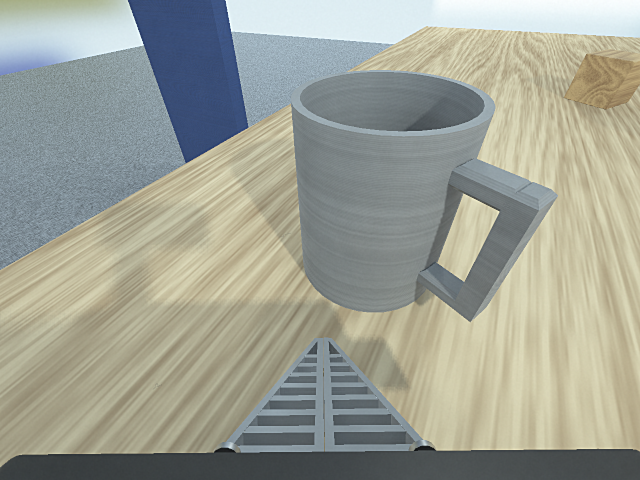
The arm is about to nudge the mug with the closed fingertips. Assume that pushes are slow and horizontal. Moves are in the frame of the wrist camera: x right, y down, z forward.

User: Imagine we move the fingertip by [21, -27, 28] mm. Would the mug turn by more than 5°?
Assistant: No.

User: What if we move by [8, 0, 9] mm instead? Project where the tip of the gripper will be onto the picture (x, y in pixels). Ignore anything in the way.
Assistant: [341, 340]
